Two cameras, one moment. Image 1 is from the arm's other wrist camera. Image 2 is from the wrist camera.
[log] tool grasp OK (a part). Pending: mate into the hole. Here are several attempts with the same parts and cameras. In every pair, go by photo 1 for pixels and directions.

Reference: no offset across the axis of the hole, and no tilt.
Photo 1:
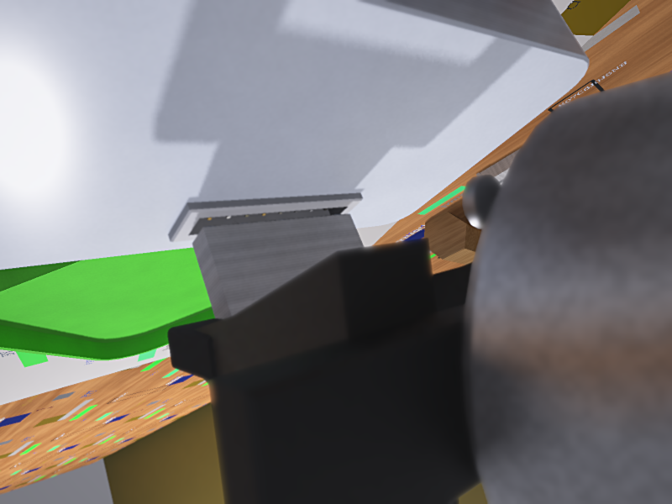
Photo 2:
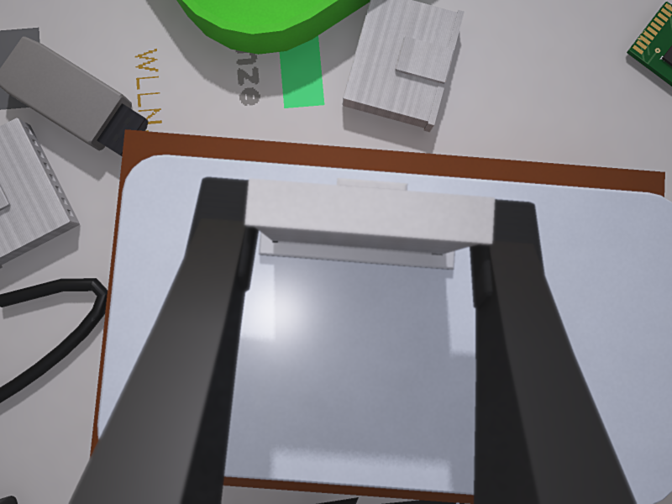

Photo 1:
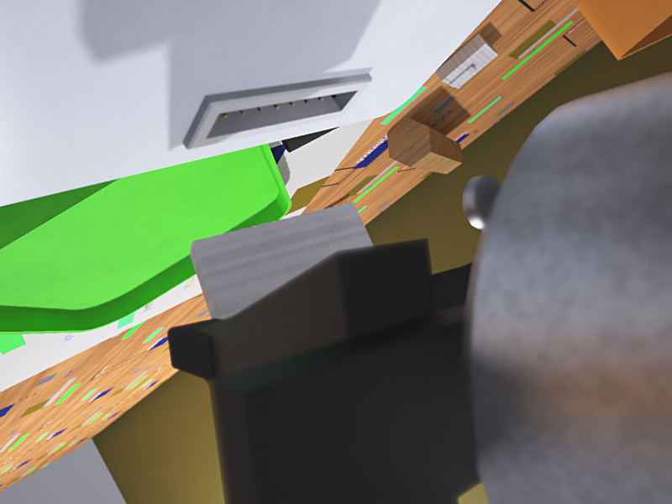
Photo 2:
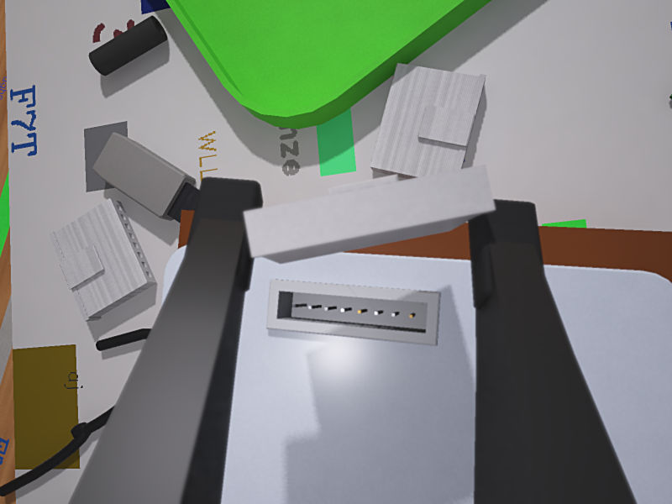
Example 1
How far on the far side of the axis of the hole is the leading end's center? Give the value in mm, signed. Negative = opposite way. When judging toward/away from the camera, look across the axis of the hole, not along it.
10.1

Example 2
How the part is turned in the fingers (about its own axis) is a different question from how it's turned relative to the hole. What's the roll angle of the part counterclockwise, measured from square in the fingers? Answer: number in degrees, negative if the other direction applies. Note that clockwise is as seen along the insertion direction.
15

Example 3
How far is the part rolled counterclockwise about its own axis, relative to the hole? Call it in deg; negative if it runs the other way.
15

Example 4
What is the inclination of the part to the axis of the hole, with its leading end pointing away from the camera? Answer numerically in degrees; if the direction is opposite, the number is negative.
8

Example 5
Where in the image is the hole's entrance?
(289, 112)
